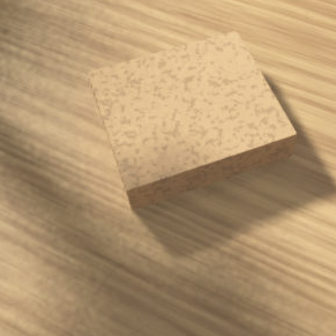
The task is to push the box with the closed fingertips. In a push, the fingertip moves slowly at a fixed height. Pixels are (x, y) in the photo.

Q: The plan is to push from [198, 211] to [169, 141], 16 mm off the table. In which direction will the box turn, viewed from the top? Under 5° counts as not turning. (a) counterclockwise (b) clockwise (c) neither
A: b
